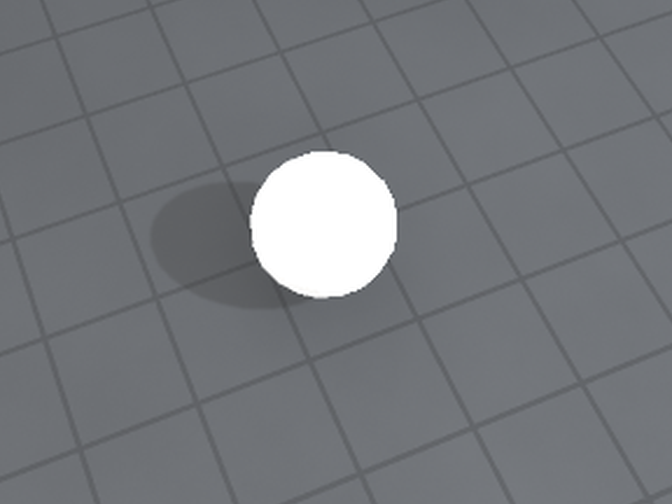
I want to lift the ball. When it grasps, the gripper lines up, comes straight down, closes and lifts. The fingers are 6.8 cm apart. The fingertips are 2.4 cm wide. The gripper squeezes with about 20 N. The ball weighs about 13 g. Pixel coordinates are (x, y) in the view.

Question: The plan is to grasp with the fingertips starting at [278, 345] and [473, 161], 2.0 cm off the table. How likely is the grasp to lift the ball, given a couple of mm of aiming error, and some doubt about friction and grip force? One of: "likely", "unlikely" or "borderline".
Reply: borderline
